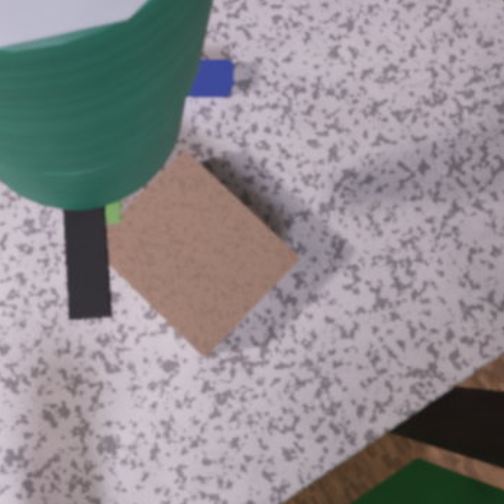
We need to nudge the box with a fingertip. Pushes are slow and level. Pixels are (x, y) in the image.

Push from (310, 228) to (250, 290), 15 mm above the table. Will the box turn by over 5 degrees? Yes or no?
Yes
